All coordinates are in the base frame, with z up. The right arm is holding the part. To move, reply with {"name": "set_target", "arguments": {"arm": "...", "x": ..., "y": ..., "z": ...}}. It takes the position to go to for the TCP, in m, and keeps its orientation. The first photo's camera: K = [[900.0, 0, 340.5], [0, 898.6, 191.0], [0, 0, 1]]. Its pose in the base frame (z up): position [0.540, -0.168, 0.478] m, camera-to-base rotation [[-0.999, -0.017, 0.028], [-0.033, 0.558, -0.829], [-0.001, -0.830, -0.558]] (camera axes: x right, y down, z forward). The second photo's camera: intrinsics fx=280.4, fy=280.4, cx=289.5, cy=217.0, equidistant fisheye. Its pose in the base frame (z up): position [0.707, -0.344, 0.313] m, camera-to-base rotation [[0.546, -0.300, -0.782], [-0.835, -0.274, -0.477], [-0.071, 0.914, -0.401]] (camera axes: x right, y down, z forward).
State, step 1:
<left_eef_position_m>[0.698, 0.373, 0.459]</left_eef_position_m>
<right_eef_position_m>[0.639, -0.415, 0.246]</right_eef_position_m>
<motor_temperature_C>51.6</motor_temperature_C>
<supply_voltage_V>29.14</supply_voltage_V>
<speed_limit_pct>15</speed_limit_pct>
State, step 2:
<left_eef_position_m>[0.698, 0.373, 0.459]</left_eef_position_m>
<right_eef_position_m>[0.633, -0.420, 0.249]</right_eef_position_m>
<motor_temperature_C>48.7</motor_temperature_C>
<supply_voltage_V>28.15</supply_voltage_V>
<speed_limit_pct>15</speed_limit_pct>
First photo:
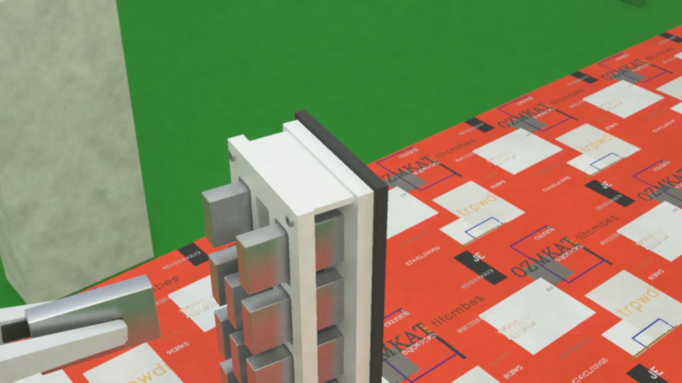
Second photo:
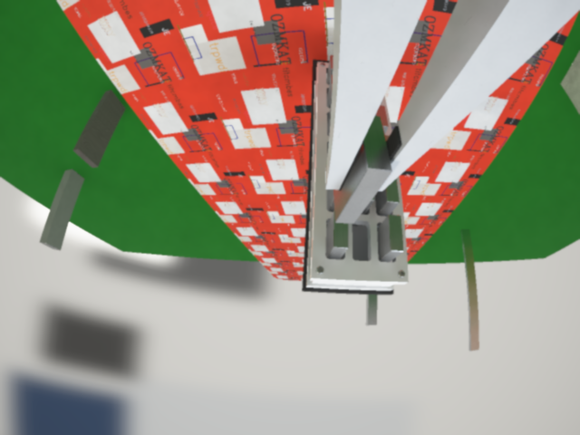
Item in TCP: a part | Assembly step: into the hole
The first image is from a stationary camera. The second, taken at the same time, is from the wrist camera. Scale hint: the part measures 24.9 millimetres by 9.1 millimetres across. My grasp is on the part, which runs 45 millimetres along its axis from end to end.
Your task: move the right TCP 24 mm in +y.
{"name": "set_target", "arguments": {"arm": "right", "x": 0.633, "y": -0.396, "z": 0.249}}
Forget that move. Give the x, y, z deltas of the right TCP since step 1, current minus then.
[-0.006, -0.005, 0.003]
